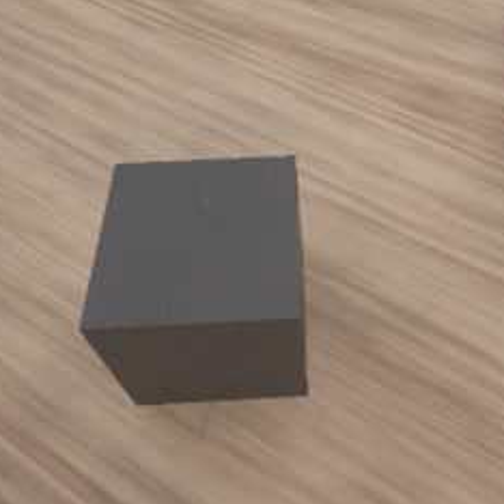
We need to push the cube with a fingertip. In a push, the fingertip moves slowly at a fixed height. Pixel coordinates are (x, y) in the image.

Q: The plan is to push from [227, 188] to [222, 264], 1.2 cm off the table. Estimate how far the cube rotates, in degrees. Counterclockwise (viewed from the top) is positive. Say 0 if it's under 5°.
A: 0
